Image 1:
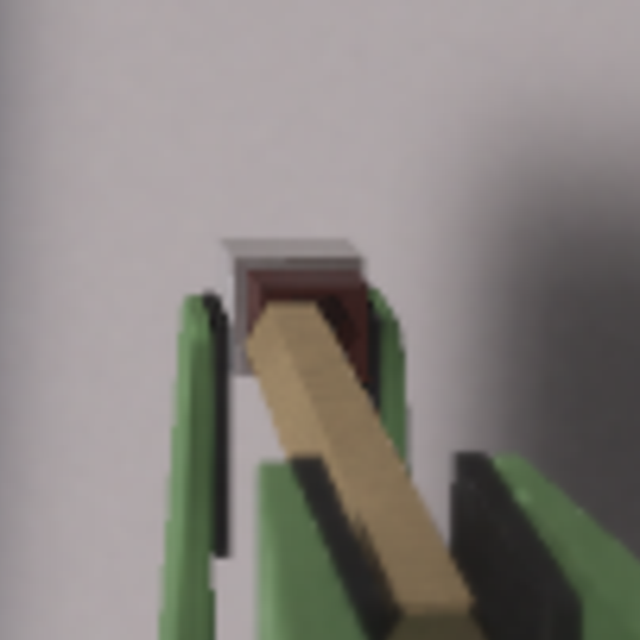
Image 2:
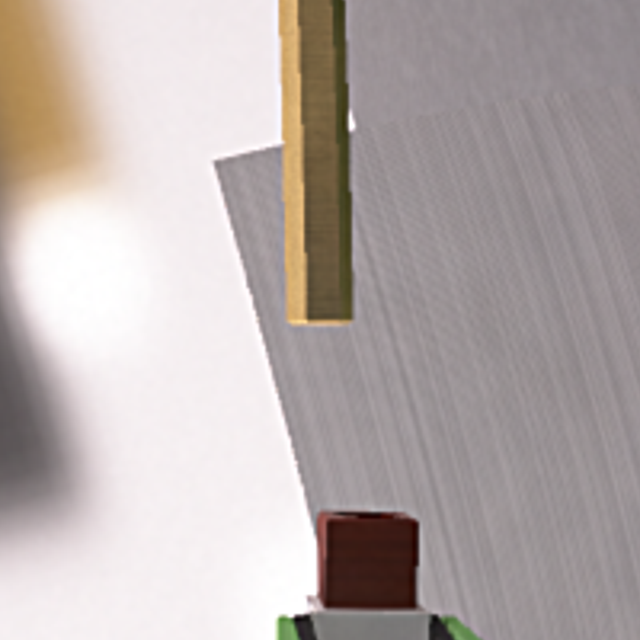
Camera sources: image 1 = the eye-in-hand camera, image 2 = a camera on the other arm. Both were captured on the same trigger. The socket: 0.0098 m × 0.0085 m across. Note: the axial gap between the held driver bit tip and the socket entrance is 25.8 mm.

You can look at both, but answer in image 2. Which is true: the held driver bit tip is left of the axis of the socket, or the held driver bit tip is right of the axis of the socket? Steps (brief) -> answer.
Tip at [320, 324], socket at [367, 514]
Gap along the axis ≈ 25.8 mm
Pushed straight in, it lands at [318, 511]
Its miss has a component of 49.0 px left
Scale that way ≈ 7.34 px/mm
Offset = 49.0 / 7.34 = 6.7 mm
=> left
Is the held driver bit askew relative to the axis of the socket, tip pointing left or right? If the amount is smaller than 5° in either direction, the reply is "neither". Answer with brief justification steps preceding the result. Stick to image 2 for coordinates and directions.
Tip at [320, 324]
30 mm back along its center line: [315, 110]
If it were straight, that would be at [319, 113]
The difference has a component of 3.6 px left
At about 7.35 px/mm, that's 3.6 / 7.35 = 0.5 mm
Its back end leans asin(0.5 / 30) = 1° that way, so its tip points right
=> neither
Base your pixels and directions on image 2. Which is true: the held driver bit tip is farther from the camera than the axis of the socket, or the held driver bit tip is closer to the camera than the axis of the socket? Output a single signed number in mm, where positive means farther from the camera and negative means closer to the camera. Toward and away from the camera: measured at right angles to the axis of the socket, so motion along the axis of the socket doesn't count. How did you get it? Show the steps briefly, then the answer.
Image 2: tip at [320, 324], socket at [367, 514]
Image 1: tip at [290, 342], socket at [315, 334]
Let g be the gap along the axis, d the offset away from image 2's camera, and s the offset to the right in image 2
s ≈ -6.7 mm
In image 2 it looks 26.0 mm out along the axis: 1.0 g + 0.09 d = 26.0
In image 1 it looks -2.3 mm across the axis (right is positive): 0.72 d + 0.7 s = -2.3
Solving: g = 25.7 mm, d = 3.3 mm
=> 3.3
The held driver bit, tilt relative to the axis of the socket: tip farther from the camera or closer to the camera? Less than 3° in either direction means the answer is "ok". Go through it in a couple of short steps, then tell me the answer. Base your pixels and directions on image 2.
Tip at [320, 324]
30 mm back along its center line: [315, 110]
If it were straight, that would be at [319, 113]
The difference has a component of 4.0 px closer to the camera
At about 1.96 px/mm, that's 4.0 / 1.96 = 2.0 mm
Its back end leans asin(2.0 / 30) = 4° that way, so its tip points farther from the camera
=> farther
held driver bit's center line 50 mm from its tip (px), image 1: [365, 508]
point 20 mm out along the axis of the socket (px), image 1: [344, 370]
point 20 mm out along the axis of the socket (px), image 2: [369, 366]
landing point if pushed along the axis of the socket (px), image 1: [258, 299]
